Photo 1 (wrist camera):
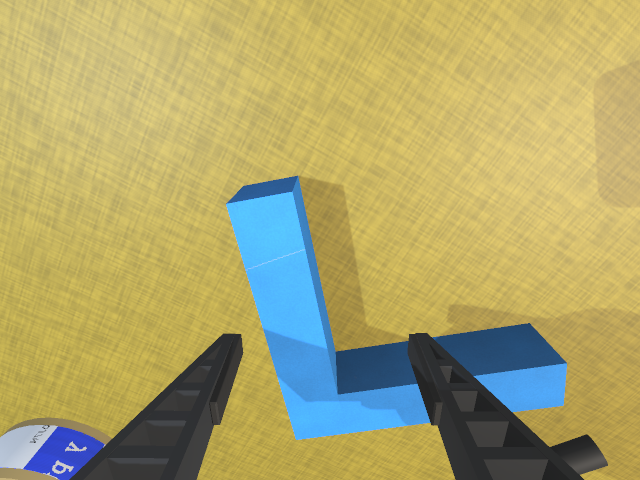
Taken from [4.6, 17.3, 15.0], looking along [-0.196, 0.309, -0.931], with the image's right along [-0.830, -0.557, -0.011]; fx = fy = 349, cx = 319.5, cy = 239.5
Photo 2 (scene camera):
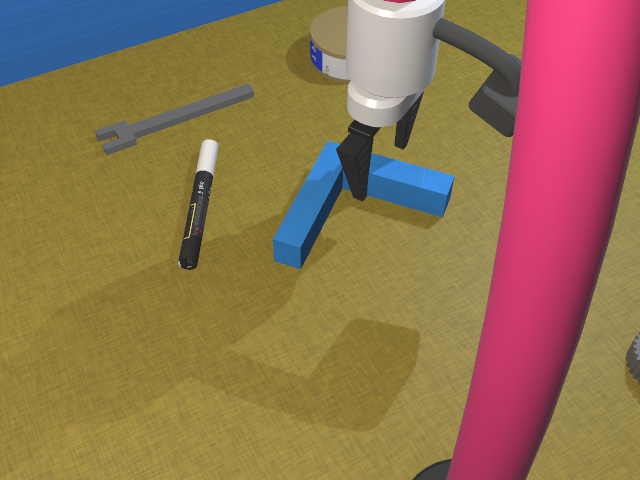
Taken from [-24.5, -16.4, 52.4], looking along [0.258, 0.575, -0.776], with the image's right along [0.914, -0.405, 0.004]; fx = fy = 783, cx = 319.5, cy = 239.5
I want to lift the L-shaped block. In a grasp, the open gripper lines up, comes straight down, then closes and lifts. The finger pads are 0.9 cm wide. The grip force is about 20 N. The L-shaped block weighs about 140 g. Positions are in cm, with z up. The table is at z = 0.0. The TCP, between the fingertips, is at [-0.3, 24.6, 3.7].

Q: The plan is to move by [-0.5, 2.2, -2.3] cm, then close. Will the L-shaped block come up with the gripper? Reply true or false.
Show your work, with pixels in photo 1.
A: Open fingertips: [240, 348] and [376, 348]
Their height above the table: 1.4 cm
Way in: clear.
The fingers overlap it by 1.6 cm from their tips.
Width at the pads: 2.5 cm
Once gripped, the pads press on it about 10° from head-on.
Weight: about 140 g
Center of mass: [365, 344], 2.8 cm horizontally from the middle of where it's gripped
The pads can hold that.
Answer: true

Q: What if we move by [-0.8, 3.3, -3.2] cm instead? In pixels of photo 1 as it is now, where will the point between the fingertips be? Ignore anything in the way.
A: [301, 353]

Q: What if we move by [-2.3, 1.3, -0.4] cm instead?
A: [352, 382]

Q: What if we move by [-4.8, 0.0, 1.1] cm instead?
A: [426, 417]
